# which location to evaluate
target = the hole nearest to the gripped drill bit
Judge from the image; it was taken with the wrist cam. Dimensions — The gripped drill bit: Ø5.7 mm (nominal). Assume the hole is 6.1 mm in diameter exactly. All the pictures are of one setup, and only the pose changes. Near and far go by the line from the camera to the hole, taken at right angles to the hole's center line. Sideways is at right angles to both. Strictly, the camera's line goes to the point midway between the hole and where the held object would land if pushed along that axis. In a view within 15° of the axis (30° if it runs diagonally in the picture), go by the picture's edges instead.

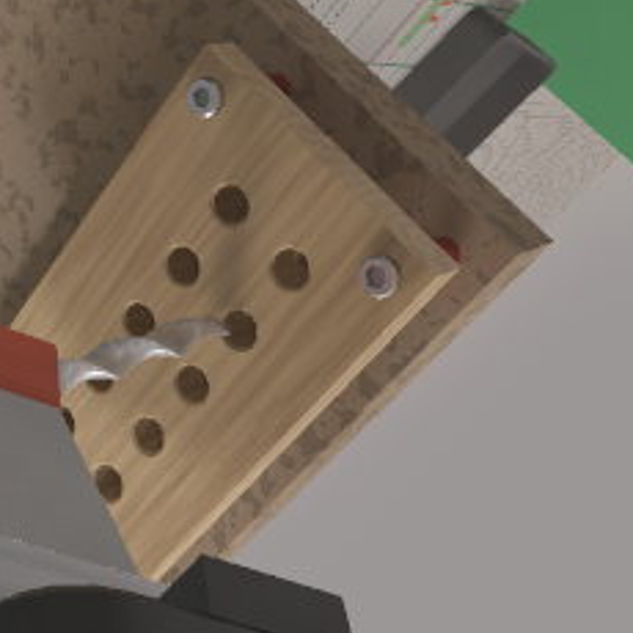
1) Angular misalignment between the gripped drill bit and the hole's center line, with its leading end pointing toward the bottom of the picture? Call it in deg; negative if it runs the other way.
0
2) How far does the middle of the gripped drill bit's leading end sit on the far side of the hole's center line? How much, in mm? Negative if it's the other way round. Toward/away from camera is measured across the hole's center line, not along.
2.9
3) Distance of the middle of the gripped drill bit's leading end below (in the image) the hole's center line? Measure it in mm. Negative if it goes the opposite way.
-1.7

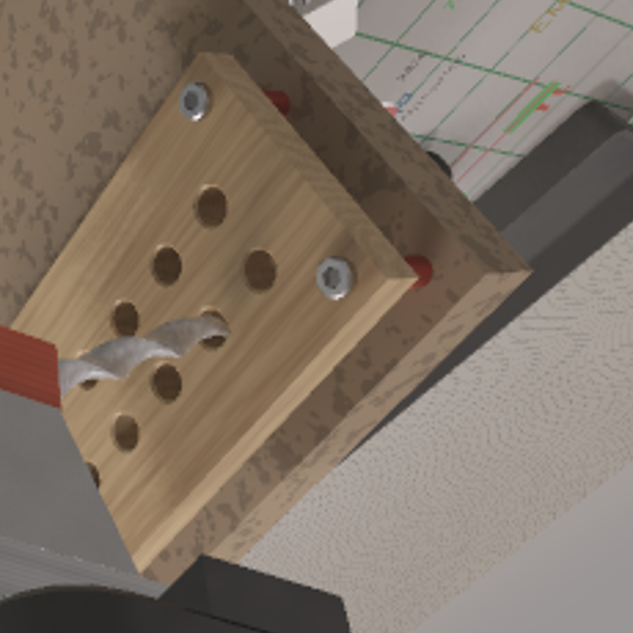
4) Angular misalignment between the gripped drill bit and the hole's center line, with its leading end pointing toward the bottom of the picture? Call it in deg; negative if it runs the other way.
-8
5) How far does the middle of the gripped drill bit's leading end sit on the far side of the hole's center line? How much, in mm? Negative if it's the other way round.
-3.1
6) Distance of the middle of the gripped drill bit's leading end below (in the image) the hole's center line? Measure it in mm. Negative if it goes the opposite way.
-0.4

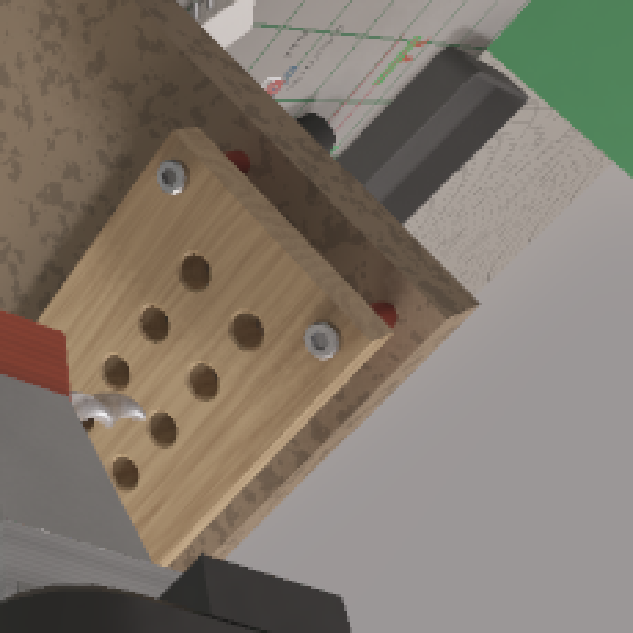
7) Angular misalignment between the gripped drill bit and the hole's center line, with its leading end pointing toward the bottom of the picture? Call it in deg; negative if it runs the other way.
7
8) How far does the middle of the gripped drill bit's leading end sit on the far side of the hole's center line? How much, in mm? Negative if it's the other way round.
0.1
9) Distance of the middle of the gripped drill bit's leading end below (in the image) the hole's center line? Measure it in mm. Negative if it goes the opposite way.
0.0

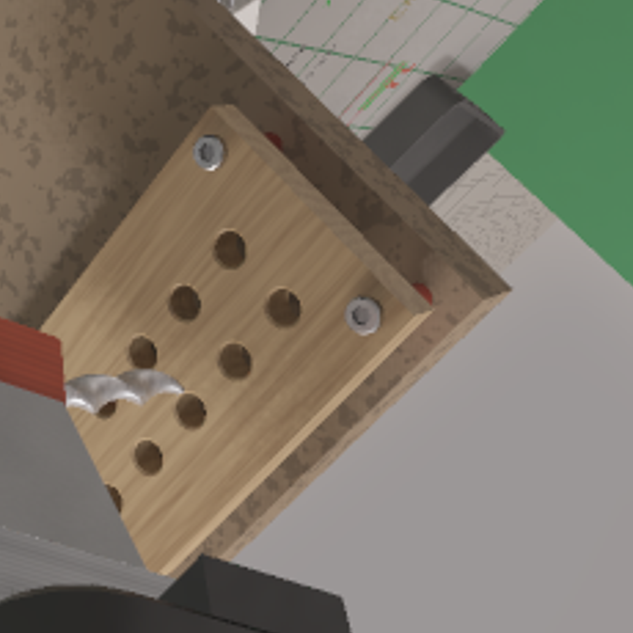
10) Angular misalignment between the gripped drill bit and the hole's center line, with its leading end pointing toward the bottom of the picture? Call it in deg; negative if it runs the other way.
5
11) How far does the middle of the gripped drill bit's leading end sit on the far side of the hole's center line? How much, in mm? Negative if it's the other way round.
-0.1
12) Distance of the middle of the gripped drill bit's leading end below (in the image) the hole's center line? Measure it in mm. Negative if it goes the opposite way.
0.2
